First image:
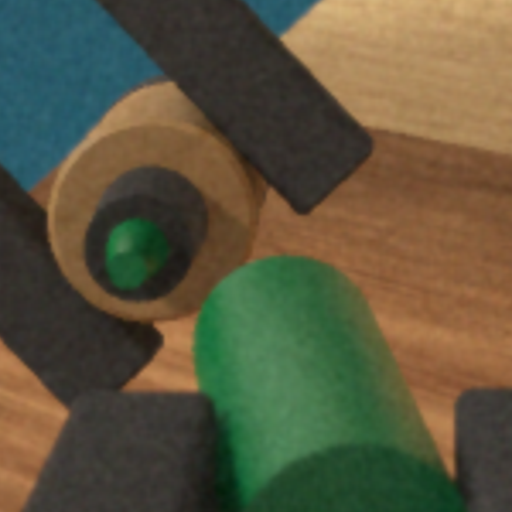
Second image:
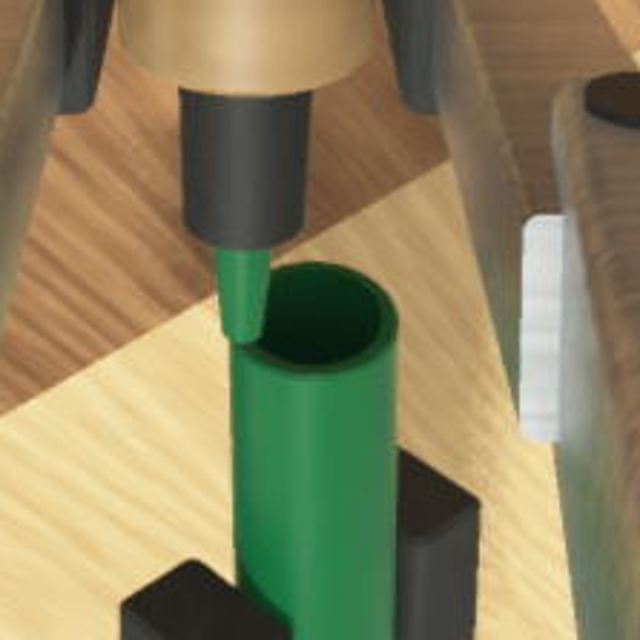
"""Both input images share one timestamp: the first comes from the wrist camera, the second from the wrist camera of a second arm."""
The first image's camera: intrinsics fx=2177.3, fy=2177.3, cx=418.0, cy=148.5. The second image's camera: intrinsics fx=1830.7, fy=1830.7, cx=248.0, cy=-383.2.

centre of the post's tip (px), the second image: (241, 331)
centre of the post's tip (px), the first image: (127, 270)
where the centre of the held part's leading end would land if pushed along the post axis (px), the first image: (286, 326)
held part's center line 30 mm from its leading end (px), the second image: (315, 613)
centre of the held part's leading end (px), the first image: (284, 344)
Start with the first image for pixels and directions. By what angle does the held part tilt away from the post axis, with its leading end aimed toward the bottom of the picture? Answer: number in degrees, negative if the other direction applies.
-4.0
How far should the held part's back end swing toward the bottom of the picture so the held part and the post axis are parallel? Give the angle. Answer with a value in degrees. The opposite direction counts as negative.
-4.0
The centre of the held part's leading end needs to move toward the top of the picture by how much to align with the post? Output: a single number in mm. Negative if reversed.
+4
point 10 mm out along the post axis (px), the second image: (239, 457)
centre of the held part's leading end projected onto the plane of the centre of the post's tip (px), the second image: (314, 245)
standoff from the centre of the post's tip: 6 mm
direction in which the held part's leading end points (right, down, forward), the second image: [-0.02, -0.94, -0.34]
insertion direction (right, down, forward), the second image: [0.02, -0.98, -0.21]
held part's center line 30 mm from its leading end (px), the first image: (332, 492)
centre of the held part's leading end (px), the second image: (313, 315)
